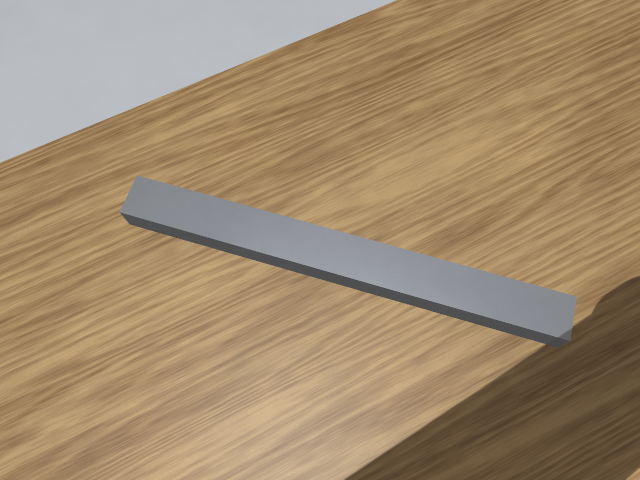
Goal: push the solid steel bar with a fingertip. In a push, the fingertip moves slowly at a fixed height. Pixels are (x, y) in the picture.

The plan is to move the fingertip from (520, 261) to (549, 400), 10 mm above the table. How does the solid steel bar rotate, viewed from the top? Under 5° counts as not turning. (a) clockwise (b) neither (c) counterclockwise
a
